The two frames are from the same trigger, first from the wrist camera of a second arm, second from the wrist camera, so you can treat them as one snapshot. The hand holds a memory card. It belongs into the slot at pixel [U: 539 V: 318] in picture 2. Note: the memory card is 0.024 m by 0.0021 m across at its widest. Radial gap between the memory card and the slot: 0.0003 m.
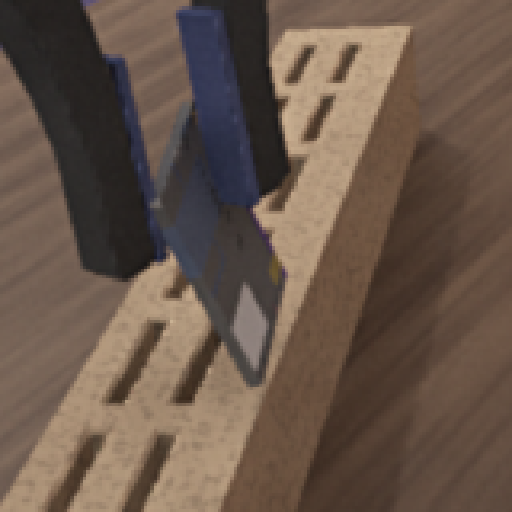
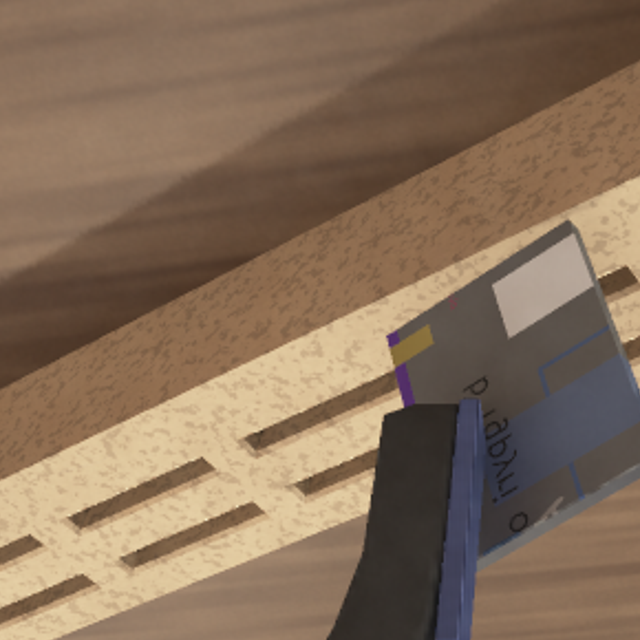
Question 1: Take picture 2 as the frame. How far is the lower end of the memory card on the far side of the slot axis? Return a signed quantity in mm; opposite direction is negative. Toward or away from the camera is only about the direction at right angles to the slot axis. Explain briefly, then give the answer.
Picture 2: leading end at [480, 282], slot at [539, 318]
Picture 1: leading end at [269, 330], slot at [202, 358]
Let g be the gap along the axis, d the offset away from picture 2's camera, and s the offset to the right in picture 2
s ≈ -7.0 mm
In picture 2 it looks -3.1 mm out along the axis: 0.65 g + 0.76 d + 0.03 s = -3.1
In picture 1 it looks 2.4 mm out along the axis: 0.89 g + 0.39 d - 0.25 s = 2.4
Solving: g = 3.8 mm, d = -7.1 mm
Final answer: -7.1
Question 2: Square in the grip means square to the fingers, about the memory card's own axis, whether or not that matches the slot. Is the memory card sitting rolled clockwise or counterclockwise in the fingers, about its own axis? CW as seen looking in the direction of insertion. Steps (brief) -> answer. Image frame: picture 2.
Across its leading end, its midline runs from [392, 339] to [573, 222]
Square in the fingers, that would run from [369, 306] to [588, 258]
So it's rolled about 29° counterclockwise
Final answer: counterclockwise
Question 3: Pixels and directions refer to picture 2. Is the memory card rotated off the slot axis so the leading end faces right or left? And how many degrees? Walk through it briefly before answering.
Leading end at [480, 282]
30 mm back along its center line: [549, 504]
If it were straight, that would be at [445, 487]
The difference has a component of 105.9 px right
At about 10.8 px/mm, that's 105.9 / 10.8 = 9.8 mm
Its tail end leans asin(9.8 / 30) = 19° that way, so its leading end points left
Final answer: 19° left
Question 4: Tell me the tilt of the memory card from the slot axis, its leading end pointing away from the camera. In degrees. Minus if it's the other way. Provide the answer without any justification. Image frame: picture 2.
-5
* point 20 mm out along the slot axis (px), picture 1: [184, 229]
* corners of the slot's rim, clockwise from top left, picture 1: [213, 317], [230, 317], [190, 403], [171, 403]
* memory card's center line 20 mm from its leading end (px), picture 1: [208, 220]
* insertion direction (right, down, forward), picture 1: [0.10, 0.94, 0.34]
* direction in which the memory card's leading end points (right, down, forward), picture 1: [0.39, 0.80, 0.45]
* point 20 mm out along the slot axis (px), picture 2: [524, 444]
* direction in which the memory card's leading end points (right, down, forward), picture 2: [-0.28, -0.77, 0.58]
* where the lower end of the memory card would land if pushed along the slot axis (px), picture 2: [484, 259]
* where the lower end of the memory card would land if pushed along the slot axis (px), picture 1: [272, 355]
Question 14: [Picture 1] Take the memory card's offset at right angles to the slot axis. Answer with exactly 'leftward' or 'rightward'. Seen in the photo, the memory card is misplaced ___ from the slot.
rightward
